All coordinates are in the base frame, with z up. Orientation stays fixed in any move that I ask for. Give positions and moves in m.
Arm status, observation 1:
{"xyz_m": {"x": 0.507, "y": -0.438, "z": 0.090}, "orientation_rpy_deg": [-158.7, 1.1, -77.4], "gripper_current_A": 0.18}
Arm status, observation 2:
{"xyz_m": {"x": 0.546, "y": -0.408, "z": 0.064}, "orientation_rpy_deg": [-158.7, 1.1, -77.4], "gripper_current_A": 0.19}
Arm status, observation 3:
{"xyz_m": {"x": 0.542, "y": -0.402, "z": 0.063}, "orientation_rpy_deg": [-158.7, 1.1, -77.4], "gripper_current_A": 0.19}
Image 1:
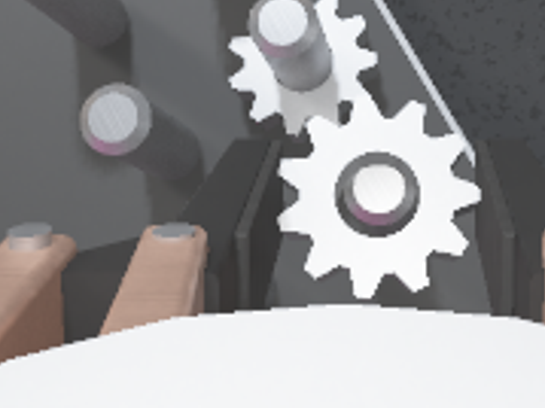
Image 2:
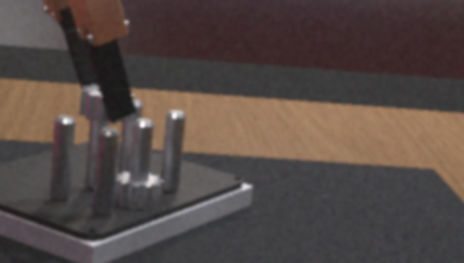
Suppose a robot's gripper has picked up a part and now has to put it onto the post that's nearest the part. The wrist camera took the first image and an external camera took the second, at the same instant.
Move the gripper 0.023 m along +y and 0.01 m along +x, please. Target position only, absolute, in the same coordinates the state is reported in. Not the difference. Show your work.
Now at {"x": 0.542, "y": -0.402, "z": 0.063}
Move by {"x": 0.010, "y": 0.023, "z": 0.000}
x: 0.542 + 0.010 = 0.552
y: -0.402 + 0.023 = -0.379
z: 0.063 + 0.000 = 0.063
=> {"x": 0.552, "y": -0.379, "z": 0.063}
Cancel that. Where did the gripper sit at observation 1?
{"x": 0.507, "y": -0.438, "z": 0.090}
